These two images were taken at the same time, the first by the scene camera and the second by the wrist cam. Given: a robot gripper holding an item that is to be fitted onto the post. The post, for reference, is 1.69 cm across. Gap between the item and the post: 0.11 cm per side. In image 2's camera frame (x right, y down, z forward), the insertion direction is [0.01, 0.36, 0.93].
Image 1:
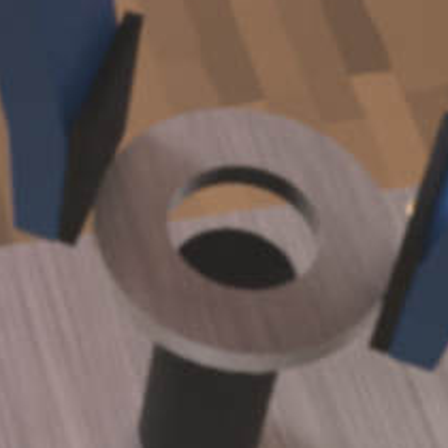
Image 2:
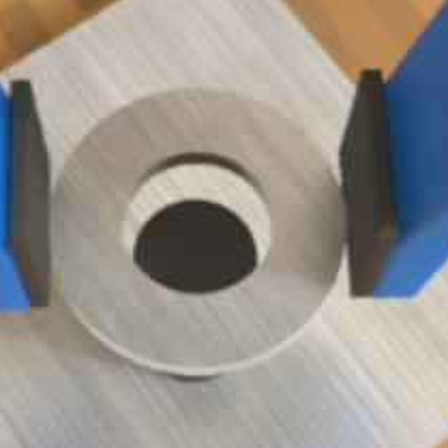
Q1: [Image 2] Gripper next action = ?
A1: It's lined up and straight, so slide it straight on.
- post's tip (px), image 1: (233, 281)
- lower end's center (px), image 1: (240, 245)
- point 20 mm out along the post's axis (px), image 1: (255, 187)
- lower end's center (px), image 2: (196, 232)
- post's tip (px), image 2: (195, 257)
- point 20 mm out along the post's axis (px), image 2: (196, 203)
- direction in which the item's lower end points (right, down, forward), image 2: [0.01, 0.36, 0.93]
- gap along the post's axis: 8 mm
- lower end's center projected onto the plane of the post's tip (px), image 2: (196, 254)
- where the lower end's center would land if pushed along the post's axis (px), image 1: (231, 283)
